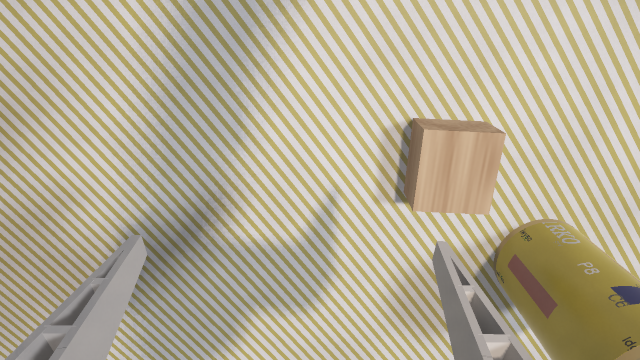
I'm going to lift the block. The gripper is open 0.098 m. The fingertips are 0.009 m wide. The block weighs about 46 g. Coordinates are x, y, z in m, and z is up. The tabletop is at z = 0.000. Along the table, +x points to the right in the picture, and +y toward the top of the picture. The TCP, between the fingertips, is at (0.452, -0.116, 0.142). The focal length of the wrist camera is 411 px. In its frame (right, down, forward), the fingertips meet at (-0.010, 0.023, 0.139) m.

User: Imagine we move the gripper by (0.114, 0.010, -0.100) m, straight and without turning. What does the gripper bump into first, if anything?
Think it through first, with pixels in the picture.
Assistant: Path of the gripper's tip: (289, 247) to (507, 140)
Height above the table: 0.142 m to 0.042 m
Nothing is in the way.
Answer: Nothing

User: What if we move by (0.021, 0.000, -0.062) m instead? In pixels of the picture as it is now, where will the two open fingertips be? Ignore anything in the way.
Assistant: (240, 179) and (445, 183)

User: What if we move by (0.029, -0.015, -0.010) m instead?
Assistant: (239, 267) and (503, 273)
